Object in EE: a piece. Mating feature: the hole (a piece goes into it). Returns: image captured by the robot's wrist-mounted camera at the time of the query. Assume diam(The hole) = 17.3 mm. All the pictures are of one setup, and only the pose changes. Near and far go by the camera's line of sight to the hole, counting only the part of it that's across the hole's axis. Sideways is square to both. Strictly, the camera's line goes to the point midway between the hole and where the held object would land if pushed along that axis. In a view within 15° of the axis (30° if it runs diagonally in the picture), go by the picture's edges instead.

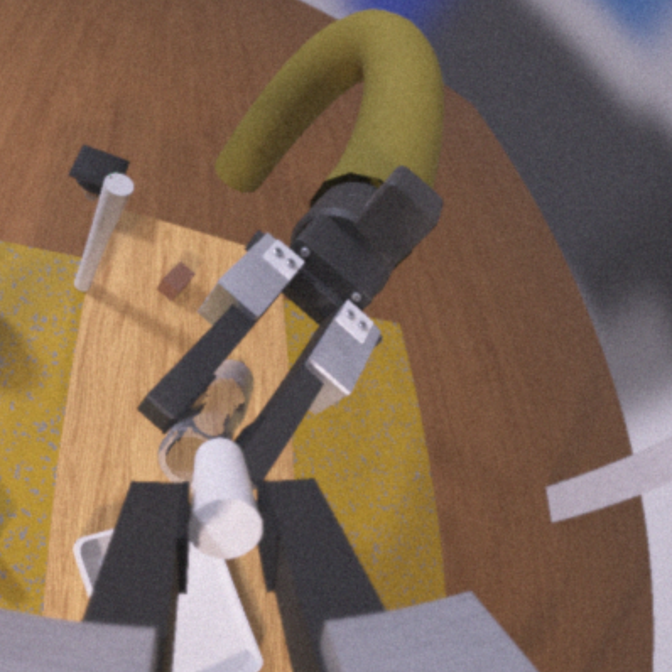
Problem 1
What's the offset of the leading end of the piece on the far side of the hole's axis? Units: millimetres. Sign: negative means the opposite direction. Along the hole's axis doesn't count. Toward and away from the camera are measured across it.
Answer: -7
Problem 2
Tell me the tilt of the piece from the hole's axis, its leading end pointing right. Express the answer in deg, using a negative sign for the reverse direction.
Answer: -10
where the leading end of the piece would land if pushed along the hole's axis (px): [221, 453]
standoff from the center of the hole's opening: 6 mm

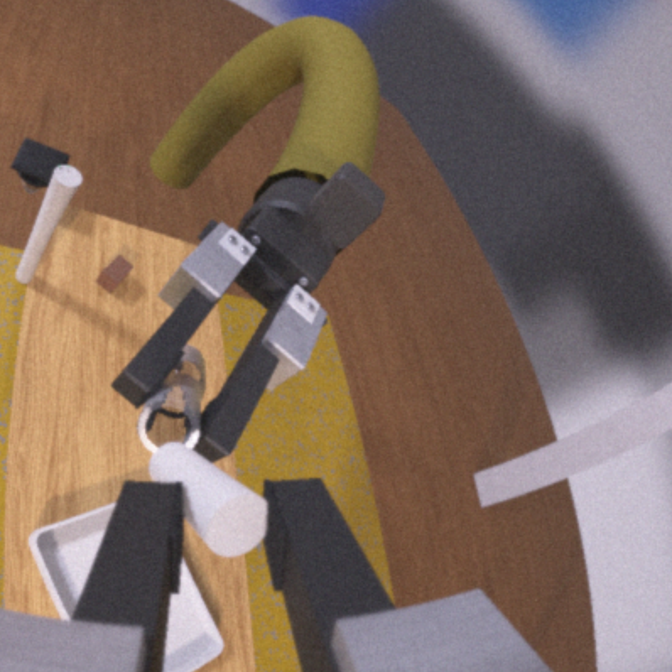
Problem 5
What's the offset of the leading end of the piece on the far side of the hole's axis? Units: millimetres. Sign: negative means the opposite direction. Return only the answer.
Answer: 4
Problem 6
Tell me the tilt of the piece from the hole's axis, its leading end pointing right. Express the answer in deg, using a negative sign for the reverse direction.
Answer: -25
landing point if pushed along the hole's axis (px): [176, 440]
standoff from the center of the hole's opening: 22 mm

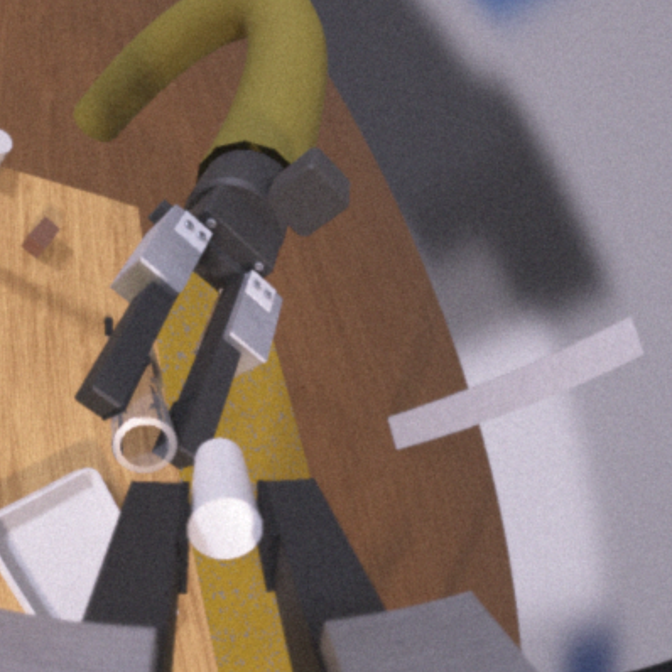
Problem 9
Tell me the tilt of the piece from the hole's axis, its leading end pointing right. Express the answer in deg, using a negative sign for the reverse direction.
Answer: 9
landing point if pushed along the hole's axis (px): [209, 439]
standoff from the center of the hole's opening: 15 mm
